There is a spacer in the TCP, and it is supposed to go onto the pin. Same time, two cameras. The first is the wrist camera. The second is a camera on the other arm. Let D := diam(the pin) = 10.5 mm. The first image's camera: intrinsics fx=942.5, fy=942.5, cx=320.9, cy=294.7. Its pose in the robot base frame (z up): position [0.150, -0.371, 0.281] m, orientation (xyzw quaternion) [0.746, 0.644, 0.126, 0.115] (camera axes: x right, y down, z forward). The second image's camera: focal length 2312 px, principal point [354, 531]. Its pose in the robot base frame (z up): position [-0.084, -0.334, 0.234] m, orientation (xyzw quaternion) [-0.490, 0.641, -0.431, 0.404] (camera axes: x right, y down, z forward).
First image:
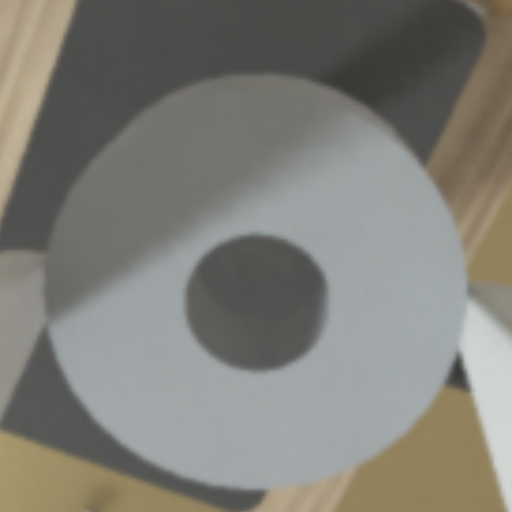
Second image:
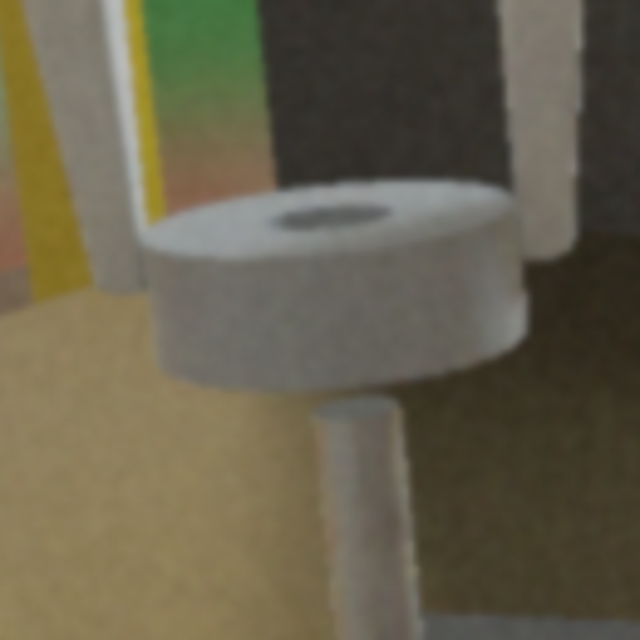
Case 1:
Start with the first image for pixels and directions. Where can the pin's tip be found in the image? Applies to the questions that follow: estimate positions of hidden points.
[253, 242]
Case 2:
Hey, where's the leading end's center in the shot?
[260, 261]
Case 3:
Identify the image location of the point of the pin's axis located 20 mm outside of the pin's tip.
[248, 293]
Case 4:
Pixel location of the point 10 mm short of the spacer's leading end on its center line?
[258, 288]
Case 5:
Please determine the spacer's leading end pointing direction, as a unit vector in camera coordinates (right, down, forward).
[-0.04, -0.33, 0.94]
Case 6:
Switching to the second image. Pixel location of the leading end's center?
[340, 344]
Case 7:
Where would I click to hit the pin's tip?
[356, 408]
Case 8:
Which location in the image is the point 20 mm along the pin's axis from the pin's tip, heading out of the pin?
[340, 244]
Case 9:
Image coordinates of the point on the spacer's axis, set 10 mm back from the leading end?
[332, 262]
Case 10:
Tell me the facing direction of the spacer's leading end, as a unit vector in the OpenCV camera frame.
[0.09, 0.95, 0.31]
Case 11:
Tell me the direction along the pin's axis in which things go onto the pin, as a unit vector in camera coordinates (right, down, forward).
[0.10, 0.95, 0.30]
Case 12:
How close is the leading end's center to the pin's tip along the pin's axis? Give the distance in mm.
8.0 mm
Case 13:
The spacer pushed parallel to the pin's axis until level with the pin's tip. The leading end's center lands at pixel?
[347, 409]
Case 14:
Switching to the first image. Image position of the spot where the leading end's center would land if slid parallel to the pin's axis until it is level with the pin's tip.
[262, 242]
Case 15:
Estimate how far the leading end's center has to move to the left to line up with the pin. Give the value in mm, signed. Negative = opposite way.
1.1
